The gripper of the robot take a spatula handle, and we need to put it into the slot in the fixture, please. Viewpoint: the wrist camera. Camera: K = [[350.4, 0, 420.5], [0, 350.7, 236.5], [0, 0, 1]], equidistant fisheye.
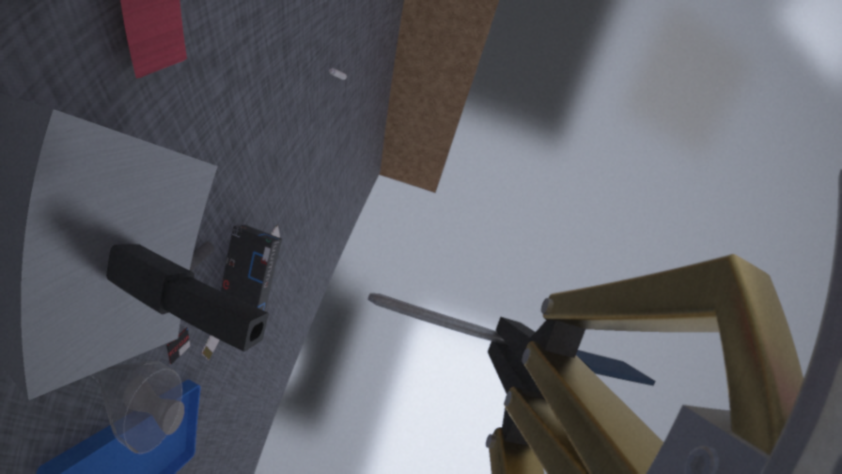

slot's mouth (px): (256, 331)
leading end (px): (369, 296)
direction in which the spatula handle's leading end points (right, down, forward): [-0.95, -0.32, 0.00]
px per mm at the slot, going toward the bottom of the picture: 2.9
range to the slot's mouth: 12.3 cm
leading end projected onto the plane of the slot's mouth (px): (301, 271)

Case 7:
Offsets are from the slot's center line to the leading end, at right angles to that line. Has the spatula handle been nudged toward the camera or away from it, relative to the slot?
Away from it

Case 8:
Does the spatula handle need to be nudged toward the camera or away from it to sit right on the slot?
Toward it

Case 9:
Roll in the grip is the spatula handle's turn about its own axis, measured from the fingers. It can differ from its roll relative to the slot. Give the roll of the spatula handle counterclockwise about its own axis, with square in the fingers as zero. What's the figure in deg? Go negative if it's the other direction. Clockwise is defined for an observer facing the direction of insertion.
0

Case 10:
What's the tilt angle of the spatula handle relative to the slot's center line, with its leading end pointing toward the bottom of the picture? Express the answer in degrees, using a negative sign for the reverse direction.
0

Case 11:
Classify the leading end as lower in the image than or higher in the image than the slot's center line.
higher

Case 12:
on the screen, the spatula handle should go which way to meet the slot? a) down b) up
a

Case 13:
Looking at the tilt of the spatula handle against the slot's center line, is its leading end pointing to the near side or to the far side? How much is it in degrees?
0°
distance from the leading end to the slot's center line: 36.9 mm
